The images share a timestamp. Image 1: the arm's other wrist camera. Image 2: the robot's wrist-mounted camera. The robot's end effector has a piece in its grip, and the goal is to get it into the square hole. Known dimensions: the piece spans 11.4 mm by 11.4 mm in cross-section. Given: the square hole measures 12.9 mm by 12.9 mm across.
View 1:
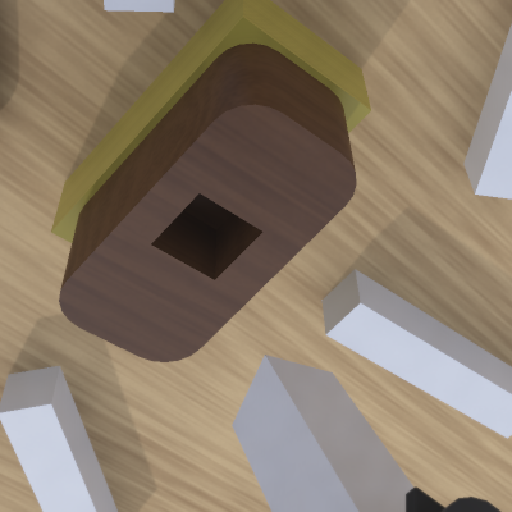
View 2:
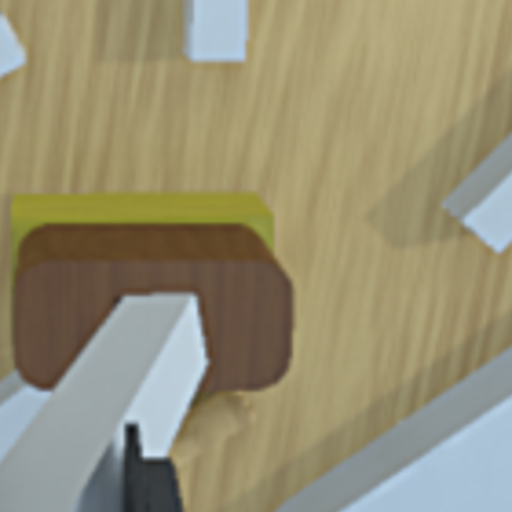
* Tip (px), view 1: (283,398)
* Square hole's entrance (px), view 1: (207,238)
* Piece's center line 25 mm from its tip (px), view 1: (341,497)
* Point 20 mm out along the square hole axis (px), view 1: (203,321)
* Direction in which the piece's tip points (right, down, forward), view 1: [-0.42, -0.24, 0.88]
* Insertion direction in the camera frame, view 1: [-0.16, -0.52, 0.84]
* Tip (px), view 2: (165,329)
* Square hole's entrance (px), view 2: (148,330)
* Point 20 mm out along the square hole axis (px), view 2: (161,384)
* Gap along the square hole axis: 28.2 mm
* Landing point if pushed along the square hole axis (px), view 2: (145,260)
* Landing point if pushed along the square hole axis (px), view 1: (276,274)

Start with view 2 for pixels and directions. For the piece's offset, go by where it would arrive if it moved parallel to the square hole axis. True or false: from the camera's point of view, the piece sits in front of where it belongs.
True

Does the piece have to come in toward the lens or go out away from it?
out

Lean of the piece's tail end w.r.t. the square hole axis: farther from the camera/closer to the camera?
Closer

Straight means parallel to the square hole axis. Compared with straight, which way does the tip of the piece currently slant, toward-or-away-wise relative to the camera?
Away from the camera

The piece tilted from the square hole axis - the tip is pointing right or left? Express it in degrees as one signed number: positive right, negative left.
21

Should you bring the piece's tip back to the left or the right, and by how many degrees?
The left, 21°

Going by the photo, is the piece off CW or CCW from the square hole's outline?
It's off 11° CCW.

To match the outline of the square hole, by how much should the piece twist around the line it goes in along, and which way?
Clockwise, 11°.

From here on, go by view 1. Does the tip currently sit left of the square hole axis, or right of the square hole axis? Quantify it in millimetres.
Right, 11.5 mm

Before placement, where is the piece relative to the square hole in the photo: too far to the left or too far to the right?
It's too far to the right.
